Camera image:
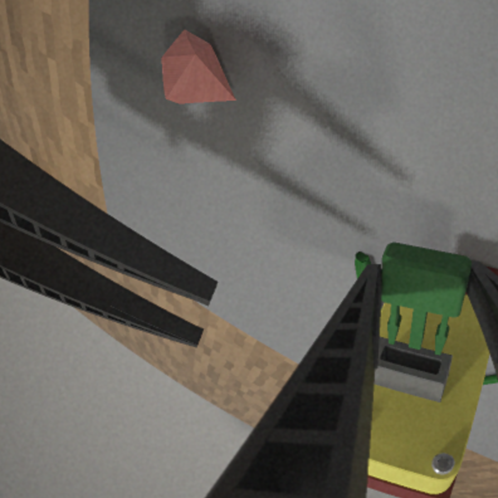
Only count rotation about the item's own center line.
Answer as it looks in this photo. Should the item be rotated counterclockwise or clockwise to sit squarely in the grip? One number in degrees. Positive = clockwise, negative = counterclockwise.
-16
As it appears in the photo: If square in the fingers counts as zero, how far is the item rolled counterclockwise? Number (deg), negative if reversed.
-16
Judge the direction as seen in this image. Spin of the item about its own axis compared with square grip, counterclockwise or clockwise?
clockwise
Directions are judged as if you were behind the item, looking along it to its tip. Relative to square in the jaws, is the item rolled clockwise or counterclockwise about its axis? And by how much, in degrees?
clockwise, 16°
